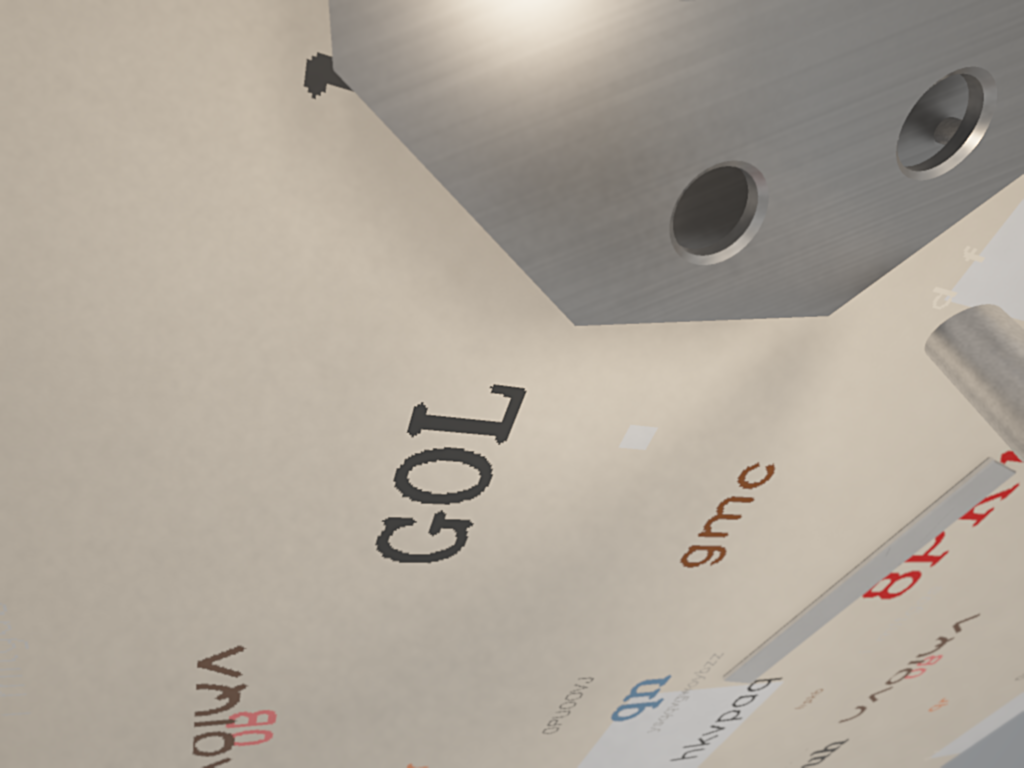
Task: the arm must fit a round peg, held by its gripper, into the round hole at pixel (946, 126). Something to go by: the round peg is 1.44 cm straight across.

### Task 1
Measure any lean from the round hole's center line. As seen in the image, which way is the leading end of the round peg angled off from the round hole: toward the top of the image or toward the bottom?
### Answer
top
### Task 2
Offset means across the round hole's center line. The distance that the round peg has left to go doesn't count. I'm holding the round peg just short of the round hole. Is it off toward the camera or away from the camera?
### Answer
It's off away from the camera.
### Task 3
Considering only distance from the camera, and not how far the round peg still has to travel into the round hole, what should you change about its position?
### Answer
Move it closer to the camera
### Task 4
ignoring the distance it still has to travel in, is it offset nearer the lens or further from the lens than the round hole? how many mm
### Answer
further from the lens, 28 mm
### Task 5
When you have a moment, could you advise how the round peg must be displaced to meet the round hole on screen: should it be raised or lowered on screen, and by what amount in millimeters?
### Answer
Raised, 28 mm
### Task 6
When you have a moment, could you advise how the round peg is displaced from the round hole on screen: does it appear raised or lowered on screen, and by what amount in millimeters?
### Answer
Lowered, 28 mm
